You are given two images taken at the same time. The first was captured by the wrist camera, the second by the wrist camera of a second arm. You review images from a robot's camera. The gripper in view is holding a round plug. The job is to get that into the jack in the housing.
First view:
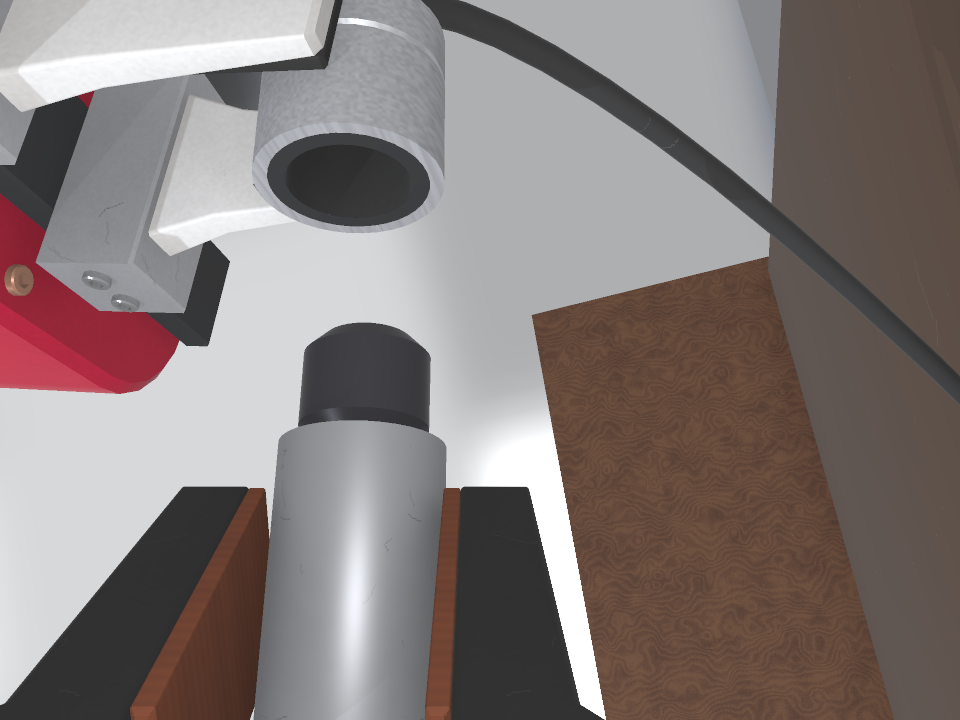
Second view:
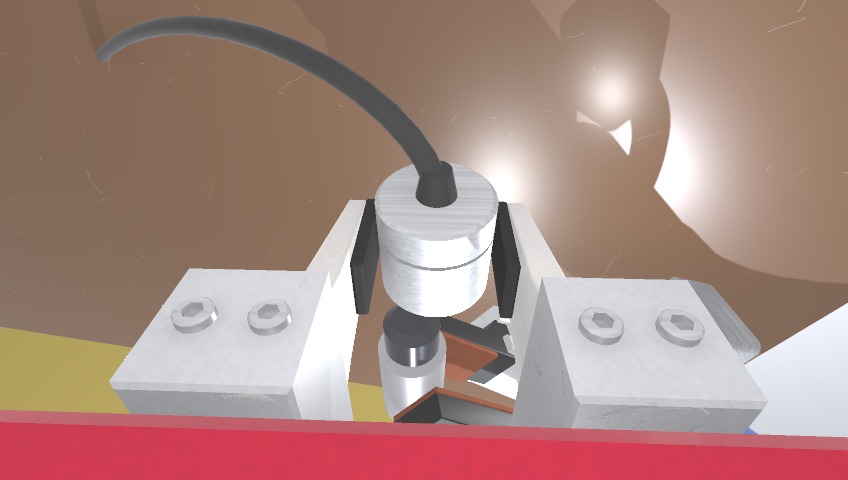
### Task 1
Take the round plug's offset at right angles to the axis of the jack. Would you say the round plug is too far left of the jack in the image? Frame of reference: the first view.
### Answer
No
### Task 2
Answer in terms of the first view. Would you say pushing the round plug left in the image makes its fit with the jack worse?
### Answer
No
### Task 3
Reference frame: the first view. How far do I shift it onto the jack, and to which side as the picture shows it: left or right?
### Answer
3 mm to the left
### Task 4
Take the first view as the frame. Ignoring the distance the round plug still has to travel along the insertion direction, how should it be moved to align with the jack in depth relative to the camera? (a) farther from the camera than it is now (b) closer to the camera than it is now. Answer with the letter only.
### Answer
b
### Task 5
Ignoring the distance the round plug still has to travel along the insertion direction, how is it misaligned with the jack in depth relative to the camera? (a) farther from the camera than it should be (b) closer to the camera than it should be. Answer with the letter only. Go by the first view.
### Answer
a
